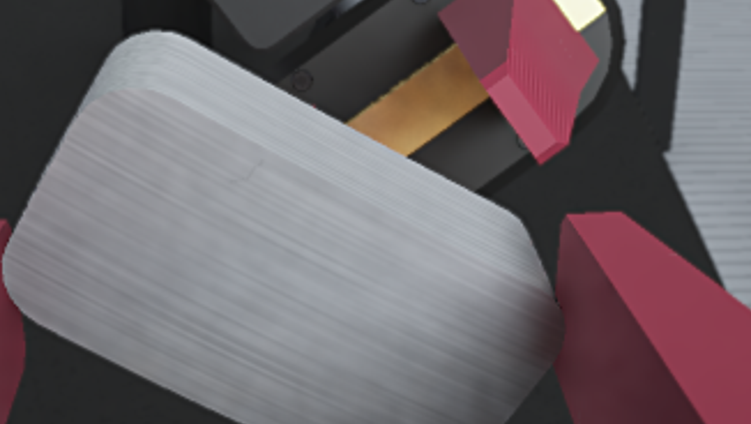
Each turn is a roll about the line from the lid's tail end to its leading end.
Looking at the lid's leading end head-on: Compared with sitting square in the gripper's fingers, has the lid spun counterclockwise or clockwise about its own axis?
Counterclockwise

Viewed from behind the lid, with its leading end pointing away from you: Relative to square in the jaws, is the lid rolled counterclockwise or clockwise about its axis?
Clockwise

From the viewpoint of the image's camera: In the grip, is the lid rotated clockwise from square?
Yes
